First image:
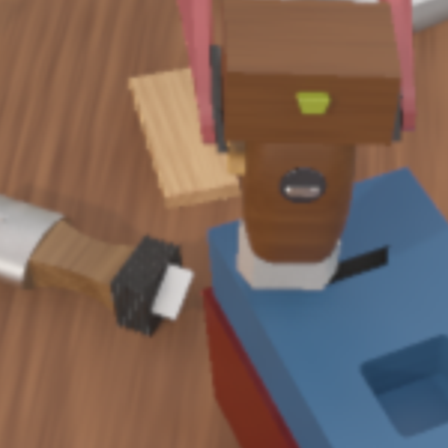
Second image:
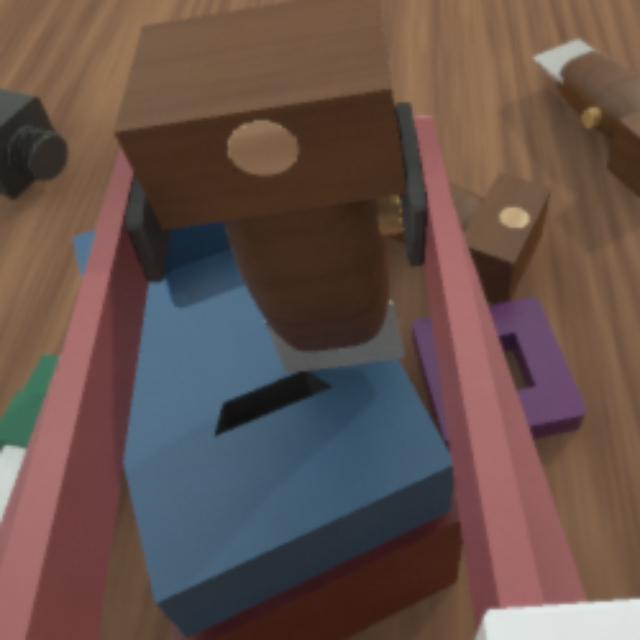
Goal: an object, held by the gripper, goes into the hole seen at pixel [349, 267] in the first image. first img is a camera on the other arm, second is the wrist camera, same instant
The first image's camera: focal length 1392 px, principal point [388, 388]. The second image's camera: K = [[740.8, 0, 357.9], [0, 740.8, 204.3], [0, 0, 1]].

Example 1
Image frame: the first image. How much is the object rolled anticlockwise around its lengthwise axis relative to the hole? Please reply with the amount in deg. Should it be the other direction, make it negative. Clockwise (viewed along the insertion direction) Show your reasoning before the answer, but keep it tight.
Across its bottom, its midline runs from [241, 280] to [332, 280]
Matched to the hole, that would run from [244, 292] to [328, 269]
So it's rolled about 20° clockwise
So: -20
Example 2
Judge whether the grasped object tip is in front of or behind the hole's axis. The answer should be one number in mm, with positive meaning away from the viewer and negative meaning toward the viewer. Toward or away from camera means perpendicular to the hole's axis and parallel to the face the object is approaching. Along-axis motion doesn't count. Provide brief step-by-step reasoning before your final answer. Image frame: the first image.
The first image: bottom at [287, 280], hole at [349, 267]
The second image: bottom at [345, 354], hole at [269, 398]
Let g be the gap along the axis, d the offset away from the first image's camera, and s the offset to the right in the first image
s ≈ -12.6 mm
In the first image it looks -2.6 mm out along the axis: 0.7 g + 0.72 d + 0.02 s = -2.6
In the second image it looks 2.9 mm out along the axis: 0.49 g - 0.82 d + 0.29 s = 2.9
Solving: g = 3.0 mm, d = -6.2 mm
So: -6.2
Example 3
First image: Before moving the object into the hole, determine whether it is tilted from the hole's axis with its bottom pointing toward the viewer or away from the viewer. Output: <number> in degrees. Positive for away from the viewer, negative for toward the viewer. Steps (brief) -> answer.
If it were straight, the object would be seen about 44° from end-on
It's seen about 42° from end-on
Its rear end leans 44 - 42 = 2° toward the viewer, so its bottom points away from the viewer
So: +2
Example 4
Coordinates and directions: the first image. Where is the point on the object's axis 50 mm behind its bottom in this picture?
[306, 84]
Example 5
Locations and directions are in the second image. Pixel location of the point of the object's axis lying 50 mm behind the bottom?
[276, 126]
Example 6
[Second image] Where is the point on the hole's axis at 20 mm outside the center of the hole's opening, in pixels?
[250, 331]
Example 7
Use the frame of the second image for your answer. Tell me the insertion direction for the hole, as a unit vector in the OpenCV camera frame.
[0.05, 0.68, 0.74]
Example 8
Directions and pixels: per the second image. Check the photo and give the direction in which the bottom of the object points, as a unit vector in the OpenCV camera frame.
[0.15, 0.69, 0.71]
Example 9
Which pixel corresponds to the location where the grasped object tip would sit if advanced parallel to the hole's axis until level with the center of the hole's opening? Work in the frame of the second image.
[346, 363]
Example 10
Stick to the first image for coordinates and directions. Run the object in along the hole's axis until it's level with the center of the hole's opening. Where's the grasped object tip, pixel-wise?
[287, 290]
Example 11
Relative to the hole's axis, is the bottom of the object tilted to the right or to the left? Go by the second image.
right
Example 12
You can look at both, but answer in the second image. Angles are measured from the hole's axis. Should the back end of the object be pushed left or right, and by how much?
Right, 5°
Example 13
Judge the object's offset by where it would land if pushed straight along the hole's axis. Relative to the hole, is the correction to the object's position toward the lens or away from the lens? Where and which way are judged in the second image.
Toward the lens
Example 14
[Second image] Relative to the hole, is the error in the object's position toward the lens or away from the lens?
Away from the lens
